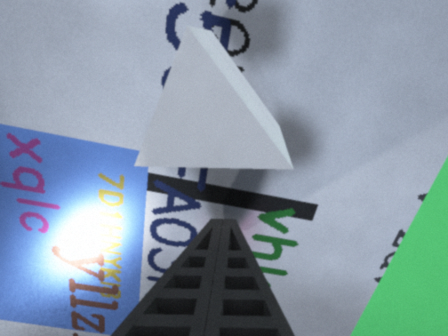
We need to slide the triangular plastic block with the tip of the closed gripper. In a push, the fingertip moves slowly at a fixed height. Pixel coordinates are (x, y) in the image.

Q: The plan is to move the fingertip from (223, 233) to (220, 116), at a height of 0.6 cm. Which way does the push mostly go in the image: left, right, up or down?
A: up

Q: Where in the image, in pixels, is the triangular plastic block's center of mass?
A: (215, 108)

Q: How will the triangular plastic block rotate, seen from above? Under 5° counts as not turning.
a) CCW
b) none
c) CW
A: b
